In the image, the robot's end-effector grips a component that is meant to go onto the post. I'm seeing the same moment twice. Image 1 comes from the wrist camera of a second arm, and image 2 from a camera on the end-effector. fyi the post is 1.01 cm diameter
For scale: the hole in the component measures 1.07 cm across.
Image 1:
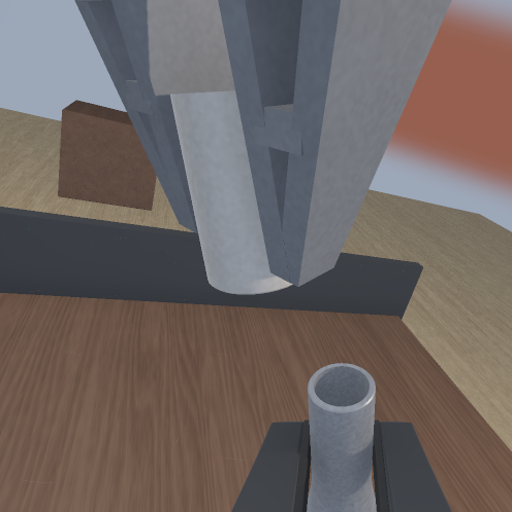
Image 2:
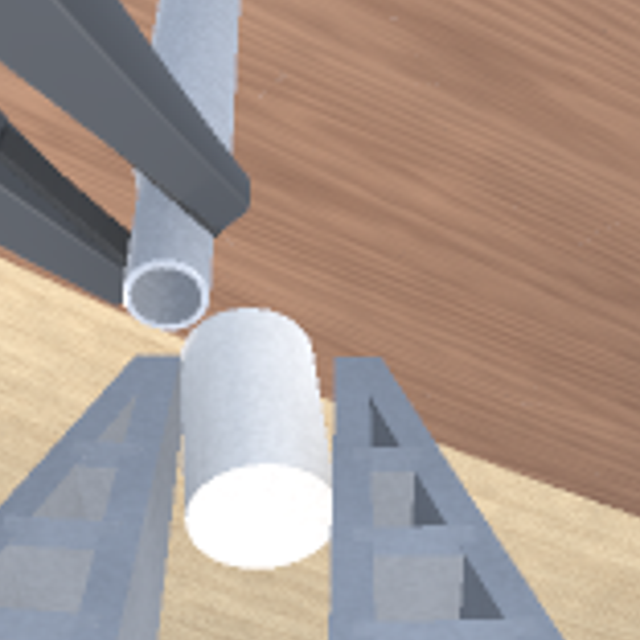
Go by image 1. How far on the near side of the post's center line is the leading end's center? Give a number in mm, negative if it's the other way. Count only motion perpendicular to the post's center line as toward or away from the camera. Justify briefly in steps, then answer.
Image 1: leading end at (260, 271), post at (341, 385)
Image 2: leading end at (246, 359), post at (165, 296)
Let g be the gap along the axis, d the offset away from image 1's camera, and s the offset to the right in image 1
s ≈ -10.5 mm
In image 1 it looks 14.5 mm out along the axis: 0.72 g + 0.69 d + 0.08 s = 14.5
In image 2 it looks 8.7 mm across the axis (right is positive): 0.83 d - 0.56 s = 8.7
Solving: g = 18.0 mm, d = 3.4 mm
Answer: -3.4
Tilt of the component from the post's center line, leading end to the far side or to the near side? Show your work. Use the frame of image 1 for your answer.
Leading end at (260, 271)
20 mm back along its center line: (237, 113)
If it were straight, that would be at (245, 114)
The difference has a component of 1.6 px to the far side
At about 1.41 px/mm, that's 1.6 / 1.41 = 1.1 mm
Its tail end leans asin(1.1 / 20) = 3° that way, so its leading end points to the near side
Answer: Near side
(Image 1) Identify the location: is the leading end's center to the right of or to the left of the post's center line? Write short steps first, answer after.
Leading end at (260, 271), post at (341, 385)
Gap along the axis ≈ 18.0 mm
Pushed straight on, it lands at (271, 374)
Its miss has a component of 70.0 px left
Scale that way ≈ 6.68 px/mm
Offset = 70.0 / 6.68 = 10.5 mm
Answer: Left
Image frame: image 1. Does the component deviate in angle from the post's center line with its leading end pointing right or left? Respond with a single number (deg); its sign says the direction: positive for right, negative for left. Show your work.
Leading end at (260, 271)
20 mm back along its center line: (237, 113)
If it were straight, that would be at (245, 114)
The difference has a component of 8.2 px left
At about 9.03 px/mm, that's 8.2 / 9.03 = 0.9 mm
Its tail end leans asin(0.9 / 20) = 3° that way, so its leading end points right
Answer: 3
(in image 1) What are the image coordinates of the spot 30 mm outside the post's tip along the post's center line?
(341, 189)
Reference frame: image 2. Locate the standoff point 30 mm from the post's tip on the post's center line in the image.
(147, 479)
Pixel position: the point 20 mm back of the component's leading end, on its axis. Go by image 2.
(260, 499)
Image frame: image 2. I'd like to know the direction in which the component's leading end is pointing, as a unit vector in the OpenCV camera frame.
[-0.13, -0.42, 0.90]
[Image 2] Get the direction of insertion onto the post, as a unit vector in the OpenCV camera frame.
[-0.06, -0.42, 0.91]
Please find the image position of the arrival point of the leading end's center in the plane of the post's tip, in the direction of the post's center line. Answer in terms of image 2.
(248, 257)
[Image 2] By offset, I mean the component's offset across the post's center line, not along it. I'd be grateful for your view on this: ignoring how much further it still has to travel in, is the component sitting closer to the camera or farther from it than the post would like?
closer
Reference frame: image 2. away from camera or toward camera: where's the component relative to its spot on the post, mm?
toward camera, 6.3 mm
